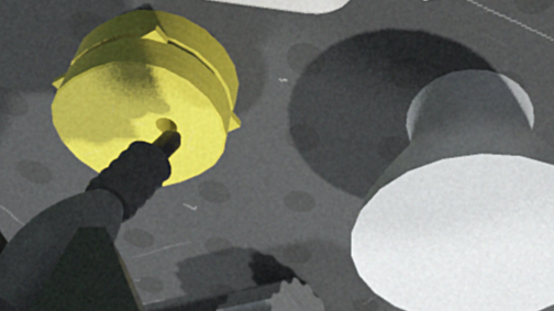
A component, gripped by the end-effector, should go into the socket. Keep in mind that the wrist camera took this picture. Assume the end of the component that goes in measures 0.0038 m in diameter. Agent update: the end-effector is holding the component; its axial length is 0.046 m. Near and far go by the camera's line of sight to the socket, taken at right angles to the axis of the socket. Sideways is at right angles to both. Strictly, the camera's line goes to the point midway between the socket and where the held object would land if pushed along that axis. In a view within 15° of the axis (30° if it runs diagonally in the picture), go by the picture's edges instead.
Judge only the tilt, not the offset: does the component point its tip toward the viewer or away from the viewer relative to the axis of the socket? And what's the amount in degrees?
2 degrees away

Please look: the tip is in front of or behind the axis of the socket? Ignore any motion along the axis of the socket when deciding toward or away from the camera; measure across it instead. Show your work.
Tip at x=176, y=135, socket at x=166, y=126
Gap along the axis ≈ 7.9 mm
Pushed straight in, it lands at x=185, y=107
Its miss has a component of 24.4 px toward the viewer
Scale that way ≈ 3.92 px/mm
Offset = 24.4 / 3.92 = 6.2 mm
=> In front

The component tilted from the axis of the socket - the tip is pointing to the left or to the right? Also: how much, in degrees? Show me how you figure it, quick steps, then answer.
Tip at x=176, y=135
30 mm back along its center line: x=75, y=235
If it were straight, that would be at x=135, y=265
The difference has a component of 66.7 px to the left
At about 7.24 px/mm, that's 66.7 / 7.24 = 9.2 mm
Its tail end leans asin(9.2 / 30) = 18° that way, so its tip points to the right
=> 18 degrees right
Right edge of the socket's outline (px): x=177, y=130
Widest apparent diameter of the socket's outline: 23 px
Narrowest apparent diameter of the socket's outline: 15 px
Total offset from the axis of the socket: 6.6 mm
